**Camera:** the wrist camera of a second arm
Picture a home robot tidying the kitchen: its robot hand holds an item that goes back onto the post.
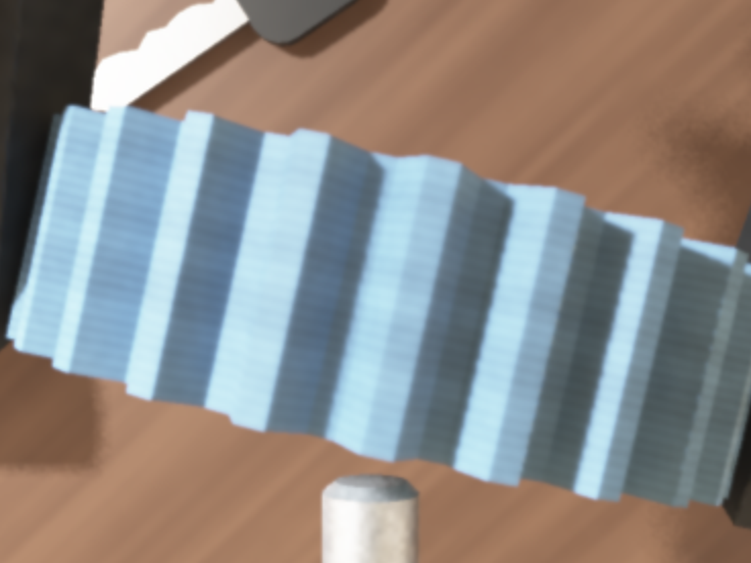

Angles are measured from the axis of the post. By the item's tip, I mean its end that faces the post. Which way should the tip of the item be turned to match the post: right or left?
Right
